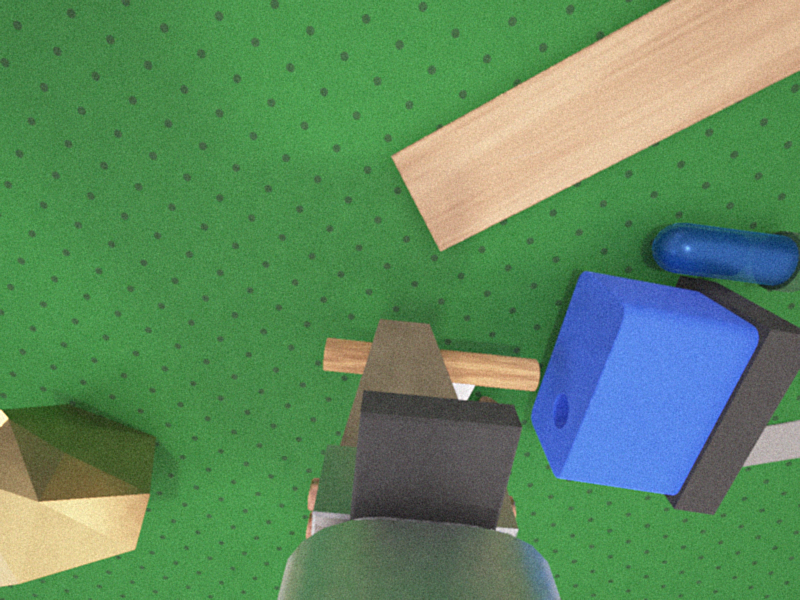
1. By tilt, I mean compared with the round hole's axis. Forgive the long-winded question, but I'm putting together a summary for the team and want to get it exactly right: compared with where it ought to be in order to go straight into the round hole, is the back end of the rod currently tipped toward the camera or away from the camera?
Away
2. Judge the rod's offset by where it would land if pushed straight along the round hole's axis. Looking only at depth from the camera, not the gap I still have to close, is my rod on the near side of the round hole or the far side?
It's on the far side.
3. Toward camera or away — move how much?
1.4 mm toward the camera.
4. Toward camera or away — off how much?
1.4 mm away from the camera.
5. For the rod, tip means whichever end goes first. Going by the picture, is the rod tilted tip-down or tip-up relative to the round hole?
tip-up
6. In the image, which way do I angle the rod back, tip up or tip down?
Tip down
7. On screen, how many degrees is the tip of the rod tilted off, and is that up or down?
3°, up
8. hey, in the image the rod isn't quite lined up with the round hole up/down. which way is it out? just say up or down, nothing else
up
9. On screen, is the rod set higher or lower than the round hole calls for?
higher
